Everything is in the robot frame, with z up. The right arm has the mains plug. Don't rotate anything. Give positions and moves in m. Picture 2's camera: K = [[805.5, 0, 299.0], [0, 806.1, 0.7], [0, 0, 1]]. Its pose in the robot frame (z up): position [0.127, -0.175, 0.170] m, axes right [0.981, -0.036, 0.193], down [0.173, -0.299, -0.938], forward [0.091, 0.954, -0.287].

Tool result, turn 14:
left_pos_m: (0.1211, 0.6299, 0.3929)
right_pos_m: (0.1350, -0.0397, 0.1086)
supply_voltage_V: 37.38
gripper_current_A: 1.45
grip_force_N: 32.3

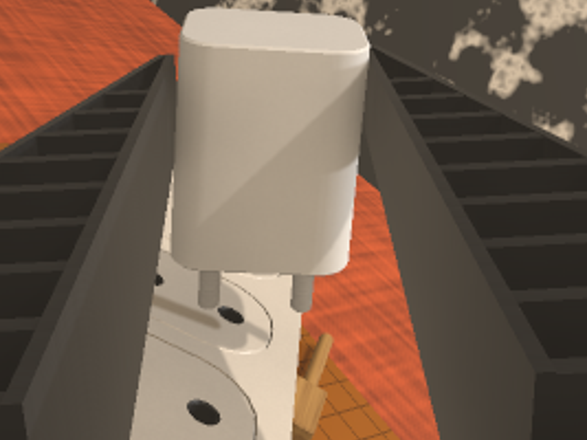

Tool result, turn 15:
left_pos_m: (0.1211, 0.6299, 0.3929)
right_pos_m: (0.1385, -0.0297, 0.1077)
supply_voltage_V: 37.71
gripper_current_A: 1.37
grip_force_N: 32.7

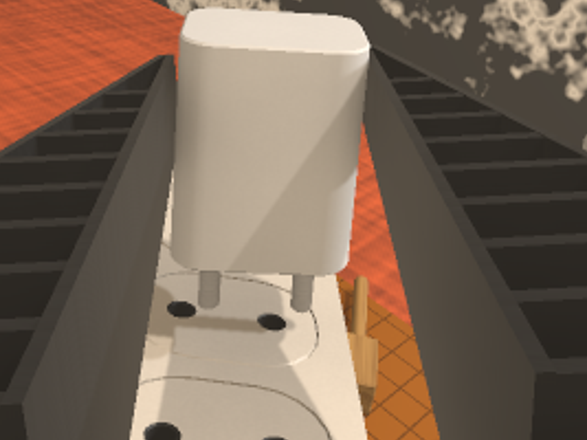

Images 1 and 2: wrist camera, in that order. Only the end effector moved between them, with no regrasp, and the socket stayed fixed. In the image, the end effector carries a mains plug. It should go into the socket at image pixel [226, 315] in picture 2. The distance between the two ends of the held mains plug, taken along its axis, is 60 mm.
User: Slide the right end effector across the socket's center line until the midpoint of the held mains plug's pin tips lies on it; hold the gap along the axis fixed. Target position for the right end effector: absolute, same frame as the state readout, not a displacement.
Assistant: (0.1333, -0.0281, 0.1075)
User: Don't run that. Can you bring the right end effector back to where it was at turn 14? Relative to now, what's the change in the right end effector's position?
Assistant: (-0.0035, -0.0100, 0.0009)
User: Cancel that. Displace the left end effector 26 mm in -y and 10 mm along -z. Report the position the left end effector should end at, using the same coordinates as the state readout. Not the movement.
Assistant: (0.1211, 0.6039, 0.3829)
